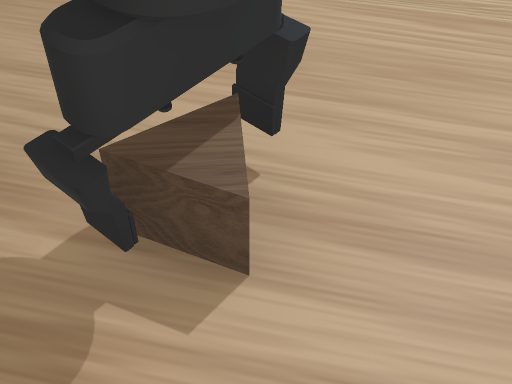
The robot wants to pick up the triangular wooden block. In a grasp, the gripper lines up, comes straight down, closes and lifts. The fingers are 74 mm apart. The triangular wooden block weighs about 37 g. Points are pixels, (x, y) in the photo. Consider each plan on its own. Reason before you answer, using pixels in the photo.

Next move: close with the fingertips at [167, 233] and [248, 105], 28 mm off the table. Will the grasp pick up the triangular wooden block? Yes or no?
Way in: clear.
The fingers overlap it by 16 mm from their tips.
Width at the pads: 48 mm
Once gripped, the pads press on it head-on.
Weight: about 37 g
Center of mass: [198, 185], 7 mm horizontally from the middle of where it's gripped
The pads can hold that.
Answer: Yes

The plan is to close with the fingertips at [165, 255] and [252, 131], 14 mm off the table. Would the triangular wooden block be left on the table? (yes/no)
Way in: clear.
The fingers overlap it by 29 mm from their tips.
Width at the pads: 48 mm
Once gripped, the pads press on it head-on.
Weight: about 37 g
Center of mass: [198, 185], 8 mm horizontally from the middle of where it's gripped
The pads can hold that.
Answer: no

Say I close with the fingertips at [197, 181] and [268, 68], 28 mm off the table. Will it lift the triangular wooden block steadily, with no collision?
Way in: a finger hits the triangular wooden block at [220, 162].
Answer: No

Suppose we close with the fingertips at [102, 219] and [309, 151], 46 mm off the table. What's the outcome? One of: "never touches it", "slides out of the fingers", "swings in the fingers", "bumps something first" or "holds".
Way in: clear.
Between the pads: nothing. They close 2 mm short of it.
Answer: never touches it

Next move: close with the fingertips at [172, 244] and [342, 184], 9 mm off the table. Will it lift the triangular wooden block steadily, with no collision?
Way in: a finger hits the triangular wooden block at [155, 167].
Answer: No
